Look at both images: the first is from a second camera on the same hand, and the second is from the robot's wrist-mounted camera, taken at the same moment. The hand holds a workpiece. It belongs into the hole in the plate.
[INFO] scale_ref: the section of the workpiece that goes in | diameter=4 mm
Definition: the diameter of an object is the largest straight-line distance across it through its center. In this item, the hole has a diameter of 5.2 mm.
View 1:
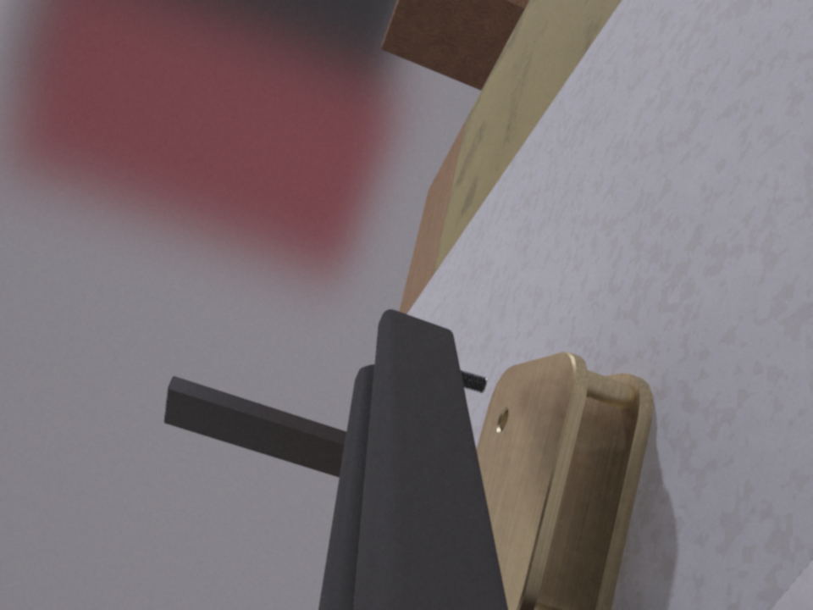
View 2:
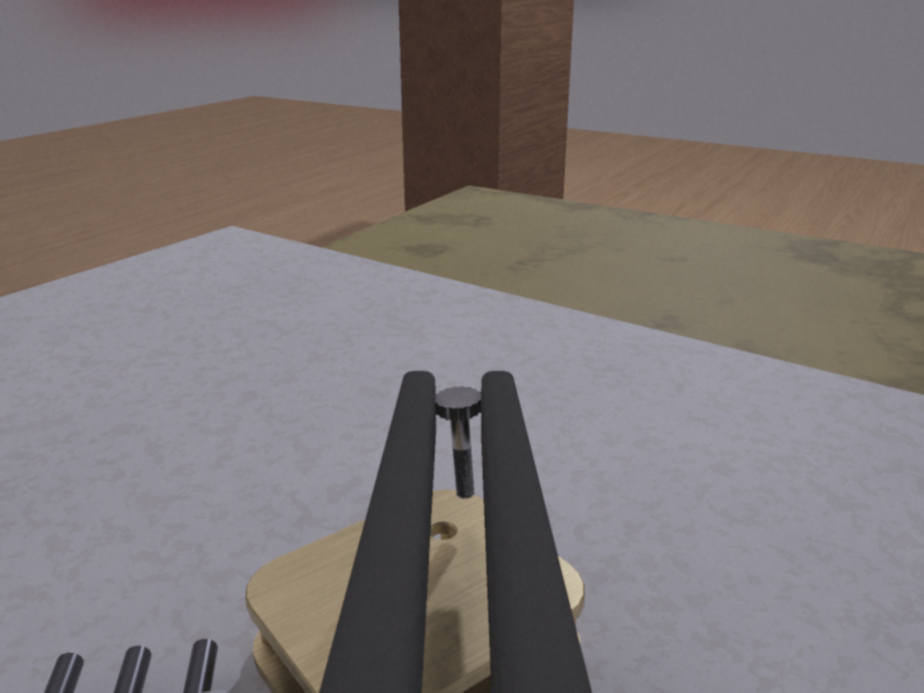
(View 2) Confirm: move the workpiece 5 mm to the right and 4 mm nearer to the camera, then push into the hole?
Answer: Not yet. That move goes the wrong way. Swing the workpiece's rear end 4 degrees to the right, pivoting on its tip. Shift the workpiece 5 mm to the left and 4 mm nearer to the camera. Then guide it straight in.

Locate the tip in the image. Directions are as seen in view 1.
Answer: (484, 385)

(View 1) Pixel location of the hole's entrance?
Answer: (502, 419)

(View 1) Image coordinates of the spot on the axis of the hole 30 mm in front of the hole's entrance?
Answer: (378, 378)

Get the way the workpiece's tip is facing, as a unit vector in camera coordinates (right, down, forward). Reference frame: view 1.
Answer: [0.95, 0.29, 0.10]

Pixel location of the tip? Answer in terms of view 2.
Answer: (465, 494)

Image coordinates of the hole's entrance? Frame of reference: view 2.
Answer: (442, 530)

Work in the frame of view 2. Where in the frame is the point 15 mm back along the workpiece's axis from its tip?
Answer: (460, 430)

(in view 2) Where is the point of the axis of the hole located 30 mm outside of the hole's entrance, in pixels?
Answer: (441, 403)

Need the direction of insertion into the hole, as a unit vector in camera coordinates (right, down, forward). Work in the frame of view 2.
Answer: [0.00, 0.91, 0.42]

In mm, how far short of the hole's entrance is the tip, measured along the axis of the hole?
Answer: 6 mm

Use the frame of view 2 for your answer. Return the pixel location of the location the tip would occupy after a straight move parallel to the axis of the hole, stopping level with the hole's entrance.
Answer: (465, 518)

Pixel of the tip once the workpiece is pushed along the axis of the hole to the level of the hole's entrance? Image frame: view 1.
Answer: (509, 393)
